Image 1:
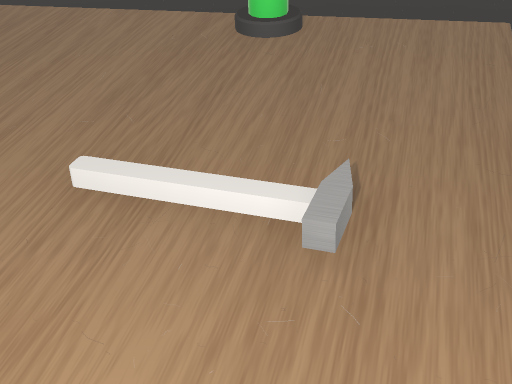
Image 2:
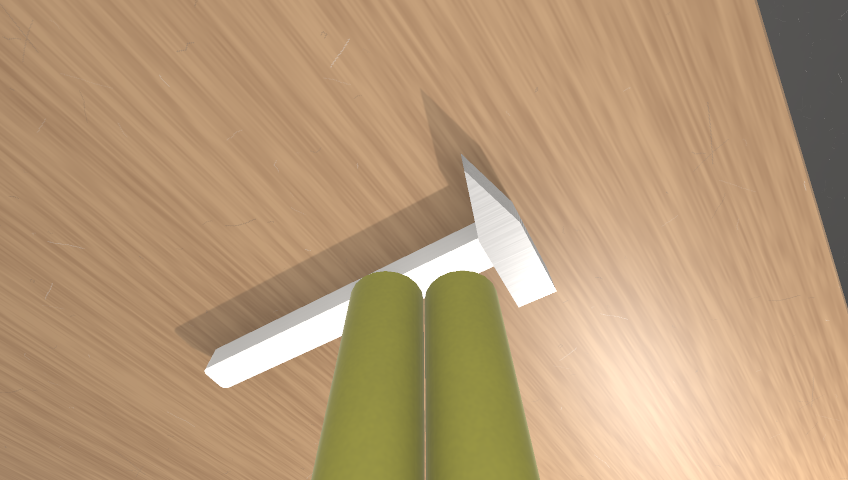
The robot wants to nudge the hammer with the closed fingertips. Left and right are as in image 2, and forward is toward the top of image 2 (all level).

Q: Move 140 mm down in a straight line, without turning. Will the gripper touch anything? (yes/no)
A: no
